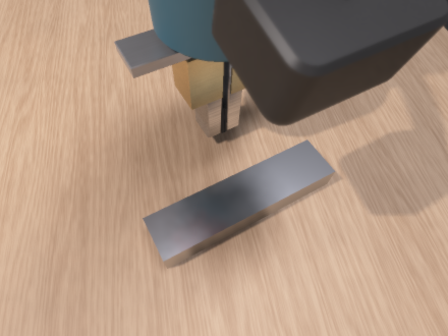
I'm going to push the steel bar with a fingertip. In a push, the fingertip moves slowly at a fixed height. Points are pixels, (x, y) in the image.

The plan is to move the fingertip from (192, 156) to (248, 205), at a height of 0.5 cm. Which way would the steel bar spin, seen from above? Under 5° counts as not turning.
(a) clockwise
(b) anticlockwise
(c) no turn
c
